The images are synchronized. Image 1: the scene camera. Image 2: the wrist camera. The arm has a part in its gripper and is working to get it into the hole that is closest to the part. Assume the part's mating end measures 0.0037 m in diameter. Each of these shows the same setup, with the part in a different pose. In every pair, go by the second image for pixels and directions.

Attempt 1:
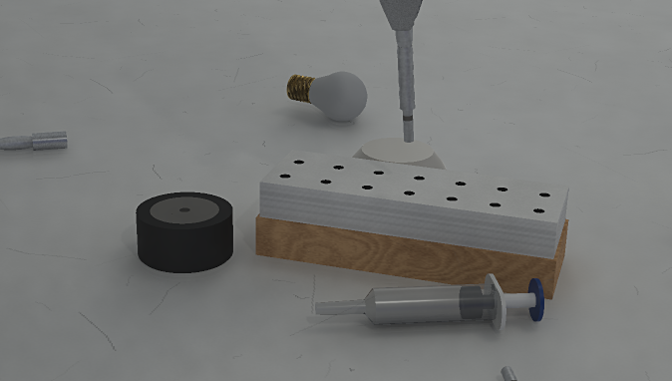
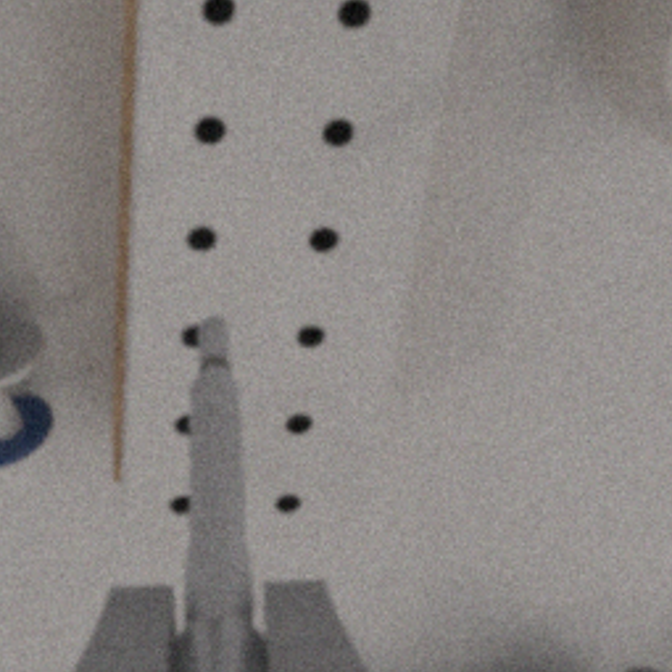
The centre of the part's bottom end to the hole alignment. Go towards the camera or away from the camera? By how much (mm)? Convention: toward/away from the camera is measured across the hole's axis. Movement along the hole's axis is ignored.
1.1 mm away
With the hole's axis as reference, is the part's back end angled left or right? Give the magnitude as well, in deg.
3.7° left
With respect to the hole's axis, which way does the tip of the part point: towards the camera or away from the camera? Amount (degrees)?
4.8° away
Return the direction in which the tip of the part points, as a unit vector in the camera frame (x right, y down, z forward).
[-0.01, -0.52, 0.86]
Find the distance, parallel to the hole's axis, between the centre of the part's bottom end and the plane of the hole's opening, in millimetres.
20.9 mm

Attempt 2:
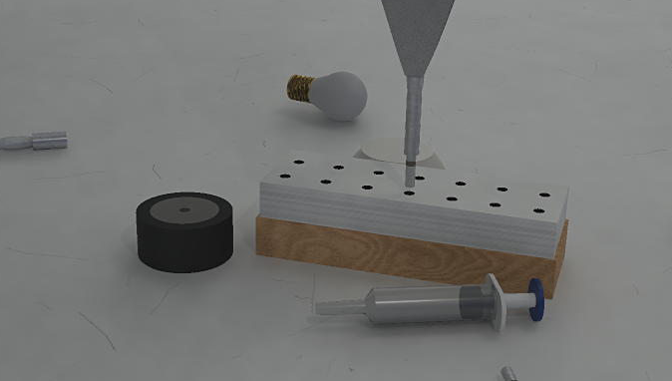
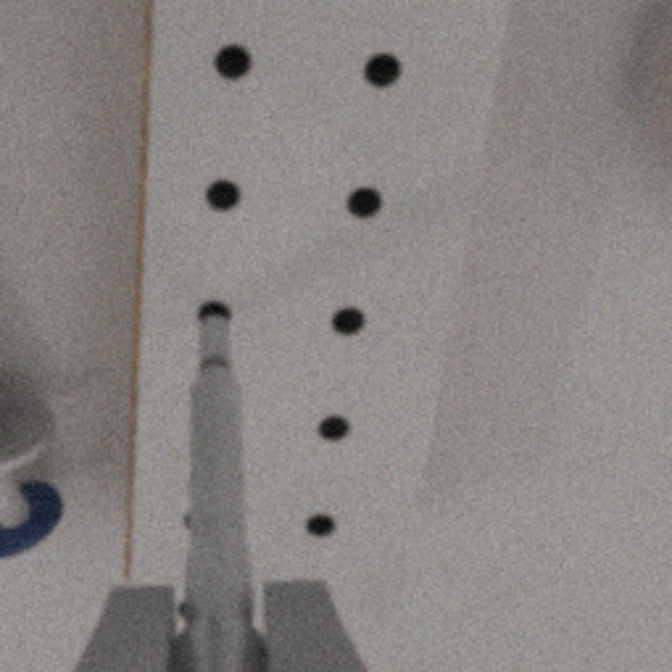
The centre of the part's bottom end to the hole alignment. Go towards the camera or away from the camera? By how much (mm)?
0.0 mm
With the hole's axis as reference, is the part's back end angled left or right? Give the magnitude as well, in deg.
0.0°
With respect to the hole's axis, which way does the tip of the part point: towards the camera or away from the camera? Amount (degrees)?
0.0°
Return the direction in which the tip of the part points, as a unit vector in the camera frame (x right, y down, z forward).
[-0.01, -0.52, 0.86]
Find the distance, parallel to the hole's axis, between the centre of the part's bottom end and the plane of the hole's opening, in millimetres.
2.9 mm
